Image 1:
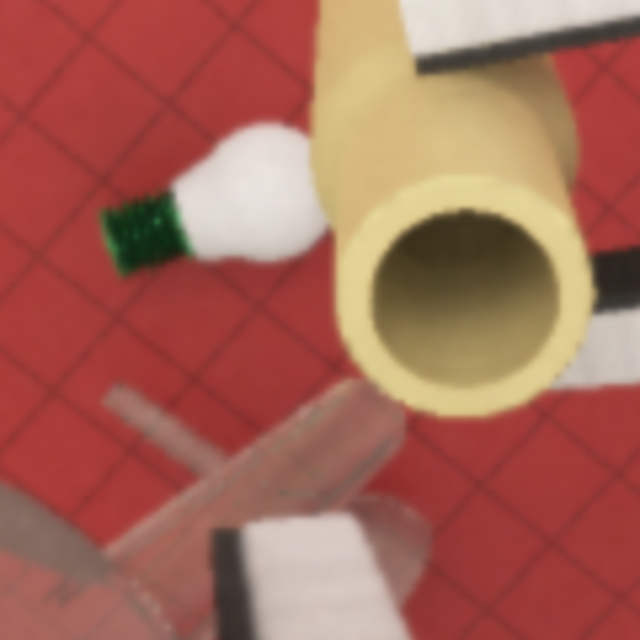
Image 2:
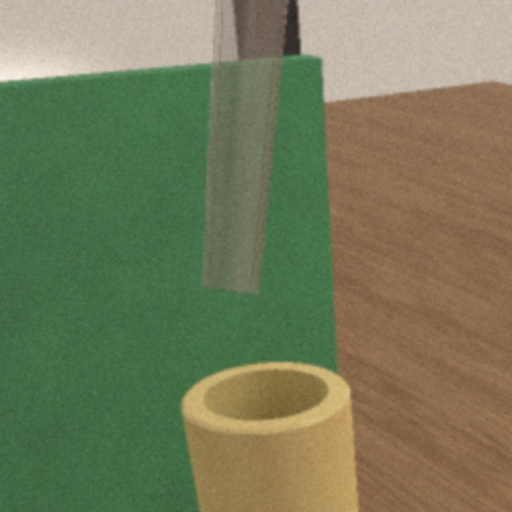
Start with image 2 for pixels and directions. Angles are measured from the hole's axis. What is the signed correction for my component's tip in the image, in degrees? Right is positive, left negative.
12°
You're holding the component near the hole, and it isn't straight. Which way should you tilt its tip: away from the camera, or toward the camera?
away
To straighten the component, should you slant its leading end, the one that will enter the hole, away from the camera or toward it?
away
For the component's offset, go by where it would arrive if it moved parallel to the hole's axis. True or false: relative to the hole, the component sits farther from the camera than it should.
True
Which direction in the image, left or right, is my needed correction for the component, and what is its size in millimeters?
Right, 3 mm
